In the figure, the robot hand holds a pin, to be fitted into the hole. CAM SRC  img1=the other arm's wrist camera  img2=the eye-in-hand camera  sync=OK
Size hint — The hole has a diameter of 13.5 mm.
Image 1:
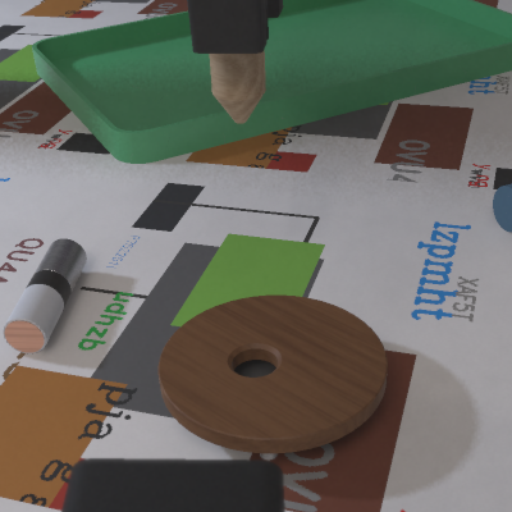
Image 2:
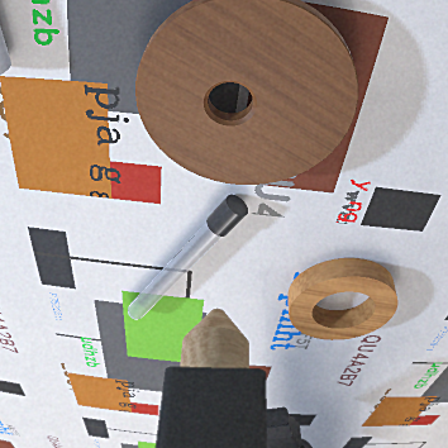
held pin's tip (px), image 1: (240, 121)
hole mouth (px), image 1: (254, 359)
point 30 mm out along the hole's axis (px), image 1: (249, 272)
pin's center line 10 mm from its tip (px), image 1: (238, 79)
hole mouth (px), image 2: (230, 103)
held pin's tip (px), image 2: (217, 312)
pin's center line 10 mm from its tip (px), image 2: (215, 357)
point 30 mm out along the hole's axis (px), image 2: (225, 167)
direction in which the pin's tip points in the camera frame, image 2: [0.01, -0.68, 0.74]
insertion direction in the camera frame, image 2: [0.01, -0.68, 0.74]
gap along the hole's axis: 72 mm
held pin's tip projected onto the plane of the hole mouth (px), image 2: (230, 106)
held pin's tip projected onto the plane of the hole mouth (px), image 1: (254, 362)
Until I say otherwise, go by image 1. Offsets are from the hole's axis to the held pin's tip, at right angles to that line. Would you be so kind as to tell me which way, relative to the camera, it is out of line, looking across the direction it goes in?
Toward the camera
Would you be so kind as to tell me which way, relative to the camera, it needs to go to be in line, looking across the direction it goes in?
Away from the camera
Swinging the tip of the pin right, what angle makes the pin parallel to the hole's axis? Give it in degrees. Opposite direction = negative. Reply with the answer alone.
0
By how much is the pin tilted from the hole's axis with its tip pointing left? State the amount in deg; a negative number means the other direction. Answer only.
0
